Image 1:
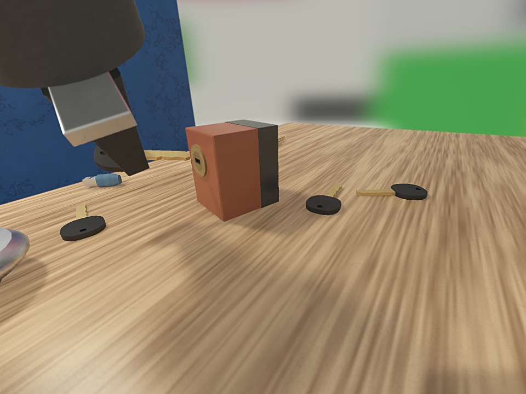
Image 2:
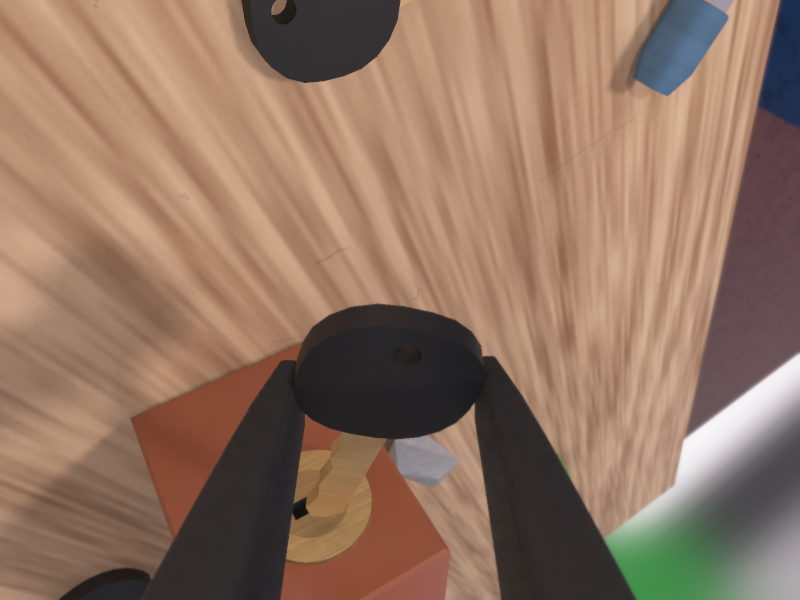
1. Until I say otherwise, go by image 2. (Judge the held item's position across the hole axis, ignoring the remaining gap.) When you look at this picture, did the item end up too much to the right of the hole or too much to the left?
right
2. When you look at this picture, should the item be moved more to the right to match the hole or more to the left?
left
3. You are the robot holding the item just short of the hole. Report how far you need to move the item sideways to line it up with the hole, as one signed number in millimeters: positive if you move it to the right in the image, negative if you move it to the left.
-0.6 mm
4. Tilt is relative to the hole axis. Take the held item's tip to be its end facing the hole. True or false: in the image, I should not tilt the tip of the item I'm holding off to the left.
True
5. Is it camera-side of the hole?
Yes.
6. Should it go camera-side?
No.
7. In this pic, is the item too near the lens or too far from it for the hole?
Too near
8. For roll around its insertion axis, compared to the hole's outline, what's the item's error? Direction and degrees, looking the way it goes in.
Clockwise 29.3°
